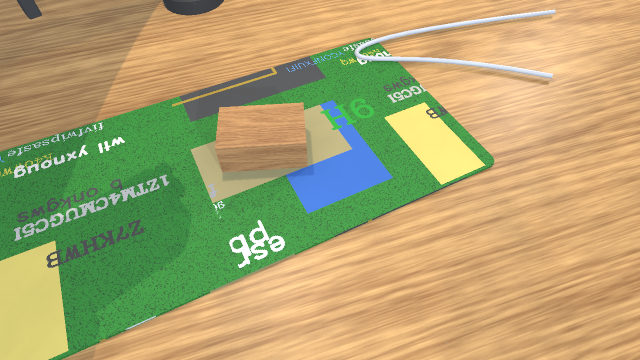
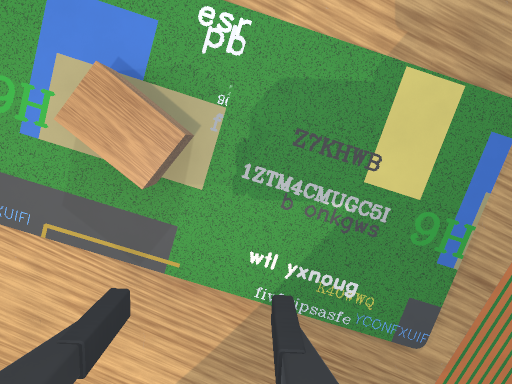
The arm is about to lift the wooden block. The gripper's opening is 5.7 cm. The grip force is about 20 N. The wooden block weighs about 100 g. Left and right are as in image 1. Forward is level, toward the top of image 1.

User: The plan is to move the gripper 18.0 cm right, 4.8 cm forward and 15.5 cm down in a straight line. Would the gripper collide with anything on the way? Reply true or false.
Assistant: true
